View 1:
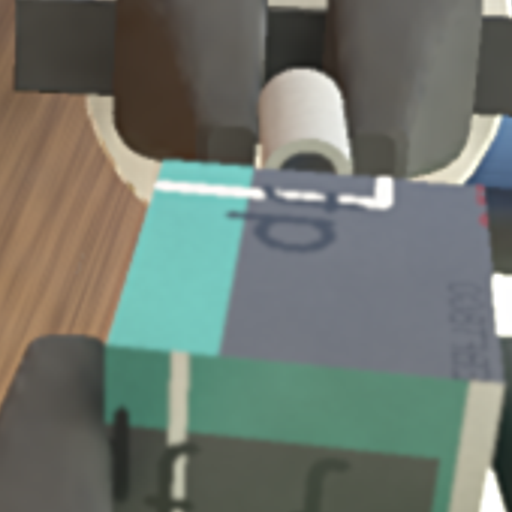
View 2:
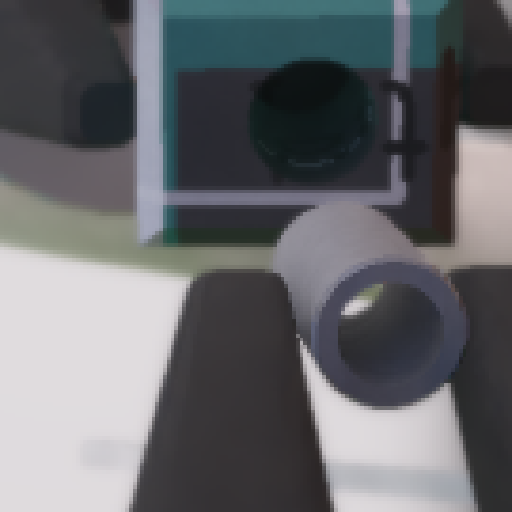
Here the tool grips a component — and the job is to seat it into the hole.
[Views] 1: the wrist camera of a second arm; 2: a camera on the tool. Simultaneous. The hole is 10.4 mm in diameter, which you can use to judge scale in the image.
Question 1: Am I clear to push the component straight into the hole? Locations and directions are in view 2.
Not yet. Swing the component's tail end 6 degrees left and 4 degrees down in the image, pivoting on its leading end. Move the component 4.2 mm up in the image. Then slide it straight in.
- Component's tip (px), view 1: (306,177)
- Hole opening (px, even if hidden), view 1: (298,271)
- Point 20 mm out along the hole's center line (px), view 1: (310,169)
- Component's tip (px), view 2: (340,269)
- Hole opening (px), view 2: (313,121)
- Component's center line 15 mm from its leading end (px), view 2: (386,330)
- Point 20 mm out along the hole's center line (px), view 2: (329,185)
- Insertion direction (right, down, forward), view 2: [0.06, -0.24, 0.97]
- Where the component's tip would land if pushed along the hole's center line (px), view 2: (317,172)
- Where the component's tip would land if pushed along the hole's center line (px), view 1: (290,311)
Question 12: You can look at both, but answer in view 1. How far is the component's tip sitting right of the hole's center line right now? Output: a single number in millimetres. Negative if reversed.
-0.3
